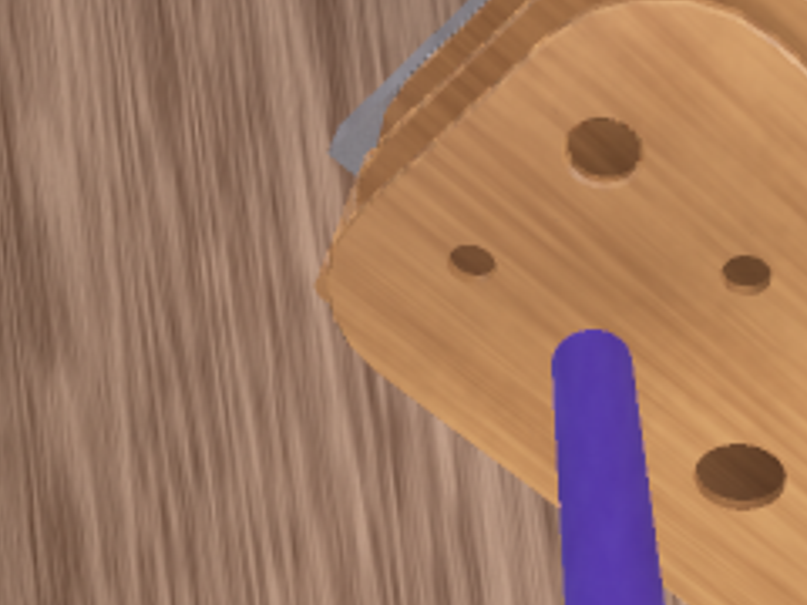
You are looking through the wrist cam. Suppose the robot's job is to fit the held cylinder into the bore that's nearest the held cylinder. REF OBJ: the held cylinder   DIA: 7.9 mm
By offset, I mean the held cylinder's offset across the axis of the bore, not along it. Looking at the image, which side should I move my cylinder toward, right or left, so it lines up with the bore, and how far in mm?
Left, 3 mm
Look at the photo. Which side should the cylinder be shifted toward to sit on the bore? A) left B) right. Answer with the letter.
A
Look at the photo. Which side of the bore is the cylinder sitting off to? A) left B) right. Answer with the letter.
B
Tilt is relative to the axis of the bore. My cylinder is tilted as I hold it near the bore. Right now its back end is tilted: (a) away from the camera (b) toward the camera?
b
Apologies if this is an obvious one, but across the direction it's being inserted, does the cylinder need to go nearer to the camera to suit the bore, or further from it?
nearer
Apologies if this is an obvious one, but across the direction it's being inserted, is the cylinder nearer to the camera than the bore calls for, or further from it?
further
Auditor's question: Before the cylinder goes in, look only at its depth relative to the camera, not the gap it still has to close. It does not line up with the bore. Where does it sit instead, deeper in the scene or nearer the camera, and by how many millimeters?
Deeper in the scene, 6 mm
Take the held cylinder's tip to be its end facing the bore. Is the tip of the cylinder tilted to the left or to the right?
The tip is tilted to the left.
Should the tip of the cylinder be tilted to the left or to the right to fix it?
The tip should be tilted to the right.
